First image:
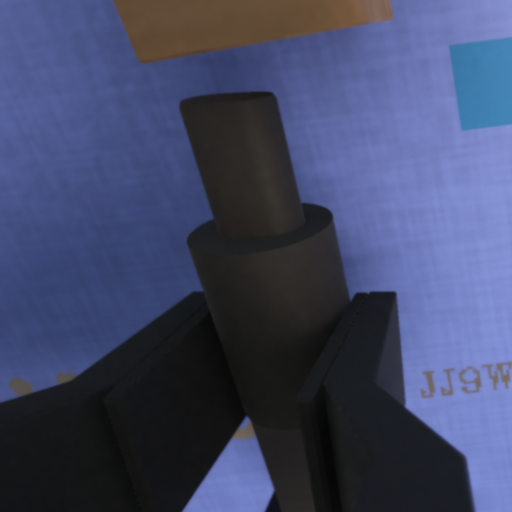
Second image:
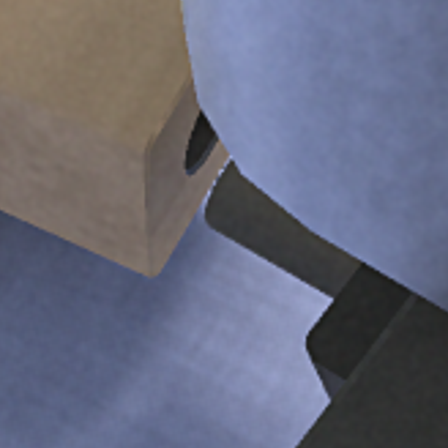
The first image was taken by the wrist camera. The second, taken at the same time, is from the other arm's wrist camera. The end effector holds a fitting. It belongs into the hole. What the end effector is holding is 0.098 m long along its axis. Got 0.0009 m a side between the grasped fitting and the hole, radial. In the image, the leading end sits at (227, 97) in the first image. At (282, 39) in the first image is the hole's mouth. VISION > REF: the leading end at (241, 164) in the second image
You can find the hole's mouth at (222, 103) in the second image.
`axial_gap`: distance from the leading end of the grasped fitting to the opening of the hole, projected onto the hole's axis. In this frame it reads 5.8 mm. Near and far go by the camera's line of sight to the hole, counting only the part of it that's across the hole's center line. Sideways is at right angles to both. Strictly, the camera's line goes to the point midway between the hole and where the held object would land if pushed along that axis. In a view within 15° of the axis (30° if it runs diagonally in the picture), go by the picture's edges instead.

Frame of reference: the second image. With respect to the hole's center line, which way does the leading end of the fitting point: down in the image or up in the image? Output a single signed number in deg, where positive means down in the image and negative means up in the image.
-6
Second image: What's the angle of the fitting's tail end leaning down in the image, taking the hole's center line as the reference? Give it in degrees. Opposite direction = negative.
6
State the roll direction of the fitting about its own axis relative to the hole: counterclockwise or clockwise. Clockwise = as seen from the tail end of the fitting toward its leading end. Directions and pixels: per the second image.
counterclockwise
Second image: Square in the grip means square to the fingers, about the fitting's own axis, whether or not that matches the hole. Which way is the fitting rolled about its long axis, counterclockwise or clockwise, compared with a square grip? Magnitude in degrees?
0°
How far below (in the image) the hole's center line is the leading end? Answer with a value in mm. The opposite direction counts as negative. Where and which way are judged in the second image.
4
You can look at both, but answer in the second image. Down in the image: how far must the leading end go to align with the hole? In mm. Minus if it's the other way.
-4
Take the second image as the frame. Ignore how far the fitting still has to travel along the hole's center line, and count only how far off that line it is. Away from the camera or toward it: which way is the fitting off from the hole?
toward
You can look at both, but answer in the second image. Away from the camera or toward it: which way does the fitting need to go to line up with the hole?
away
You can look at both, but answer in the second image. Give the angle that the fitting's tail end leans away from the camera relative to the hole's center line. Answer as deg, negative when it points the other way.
-2
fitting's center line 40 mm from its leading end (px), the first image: (294, 343)
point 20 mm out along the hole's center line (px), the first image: (325, 178)
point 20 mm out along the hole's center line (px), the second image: (424, 188)
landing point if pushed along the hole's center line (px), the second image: (182, 139)
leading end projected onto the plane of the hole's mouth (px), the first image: (210, 51)
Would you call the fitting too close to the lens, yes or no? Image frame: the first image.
Yes
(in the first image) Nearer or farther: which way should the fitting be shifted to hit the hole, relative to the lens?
Farther
